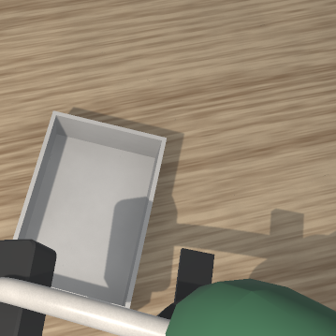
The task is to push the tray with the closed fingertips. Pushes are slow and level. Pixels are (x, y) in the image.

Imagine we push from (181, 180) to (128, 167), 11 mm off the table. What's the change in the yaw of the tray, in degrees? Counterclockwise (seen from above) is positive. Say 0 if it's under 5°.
14
